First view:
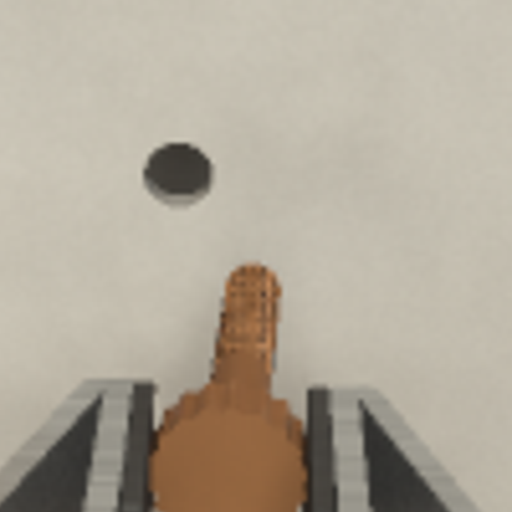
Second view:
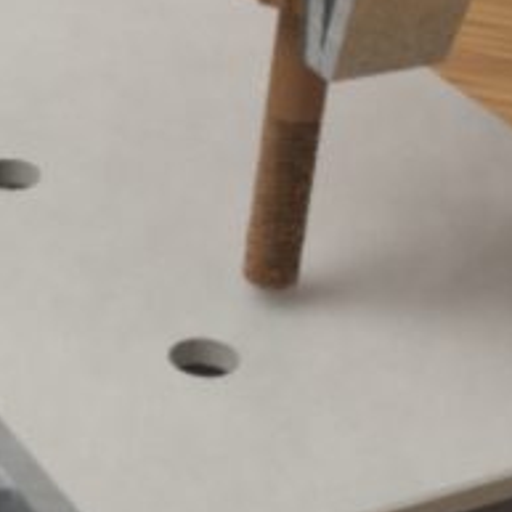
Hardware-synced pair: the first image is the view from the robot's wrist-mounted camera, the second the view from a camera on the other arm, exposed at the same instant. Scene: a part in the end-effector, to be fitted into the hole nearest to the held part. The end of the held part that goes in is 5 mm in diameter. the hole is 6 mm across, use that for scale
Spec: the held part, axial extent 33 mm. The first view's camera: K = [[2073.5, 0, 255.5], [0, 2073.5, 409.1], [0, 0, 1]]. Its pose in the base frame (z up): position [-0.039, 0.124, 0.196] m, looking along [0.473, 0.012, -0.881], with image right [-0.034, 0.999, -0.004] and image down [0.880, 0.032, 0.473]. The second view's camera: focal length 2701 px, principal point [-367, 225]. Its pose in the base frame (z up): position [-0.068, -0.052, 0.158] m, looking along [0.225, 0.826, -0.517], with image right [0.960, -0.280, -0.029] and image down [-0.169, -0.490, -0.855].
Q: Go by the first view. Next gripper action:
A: Tilt the part's back end 3° to the right, pivoting on its tip. Move the part 7.0 mm to the left and 9.3 mm nearer to the camera. Then guide it straight in.
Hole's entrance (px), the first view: [178, 175]
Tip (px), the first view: [253, 287]
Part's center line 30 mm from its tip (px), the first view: [230, 456]
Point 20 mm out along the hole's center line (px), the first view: [169, 270]
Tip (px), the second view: [269, 275]
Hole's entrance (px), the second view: [204, 357]
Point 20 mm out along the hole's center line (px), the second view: [223, 153]
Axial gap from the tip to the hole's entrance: 2.2 mm
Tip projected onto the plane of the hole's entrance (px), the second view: [267, 297]
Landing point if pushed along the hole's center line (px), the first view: [253, 277]
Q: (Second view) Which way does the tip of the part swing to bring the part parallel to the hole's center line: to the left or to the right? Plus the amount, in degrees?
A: Right, 2°
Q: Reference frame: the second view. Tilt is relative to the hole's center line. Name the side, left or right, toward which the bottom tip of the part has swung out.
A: left
